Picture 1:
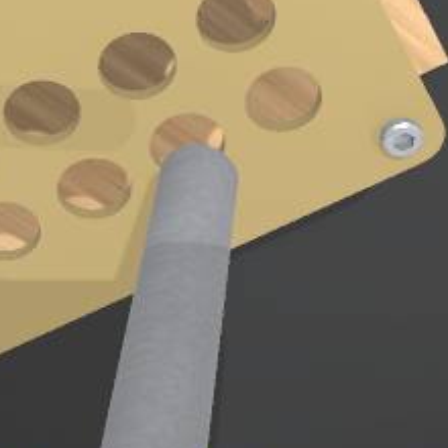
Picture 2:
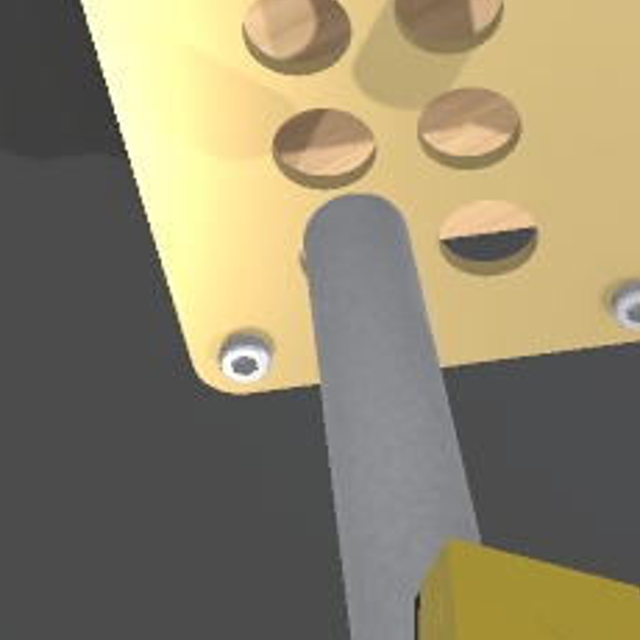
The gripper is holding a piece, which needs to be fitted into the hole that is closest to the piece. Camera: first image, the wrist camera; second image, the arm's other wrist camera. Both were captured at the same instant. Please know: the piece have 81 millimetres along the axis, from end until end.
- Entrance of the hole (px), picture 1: [187, 145]
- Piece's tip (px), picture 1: [198, 177]
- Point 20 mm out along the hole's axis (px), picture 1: [206, 247]
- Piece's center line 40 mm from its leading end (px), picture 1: [157, 430]
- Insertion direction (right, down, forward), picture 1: [-0.03, -0.43, 0.90]
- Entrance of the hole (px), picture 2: [324, 149]
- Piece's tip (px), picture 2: [355, 239]
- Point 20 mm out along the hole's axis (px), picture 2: [321, 303]
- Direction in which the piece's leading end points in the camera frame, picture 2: [-0.12, -0.33, 0.93]
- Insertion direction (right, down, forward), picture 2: [-0.03, -0.51, 0.86]
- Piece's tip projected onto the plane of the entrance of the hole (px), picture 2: [355, 158]
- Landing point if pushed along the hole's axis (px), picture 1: [189, 124]
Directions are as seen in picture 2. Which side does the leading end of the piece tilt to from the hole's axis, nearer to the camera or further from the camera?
Further
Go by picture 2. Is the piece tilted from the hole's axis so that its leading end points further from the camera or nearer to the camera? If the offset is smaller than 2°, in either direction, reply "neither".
Further
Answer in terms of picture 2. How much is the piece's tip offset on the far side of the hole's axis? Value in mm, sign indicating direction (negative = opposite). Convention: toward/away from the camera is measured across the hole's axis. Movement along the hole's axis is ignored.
1.1
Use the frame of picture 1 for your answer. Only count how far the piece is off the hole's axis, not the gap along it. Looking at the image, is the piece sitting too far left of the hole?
No
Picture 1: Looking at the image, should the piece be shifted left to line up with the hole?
Yes
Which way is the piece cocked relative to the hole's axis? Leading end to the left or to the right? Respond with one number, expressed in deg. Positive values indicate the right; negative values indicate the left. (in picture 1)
12
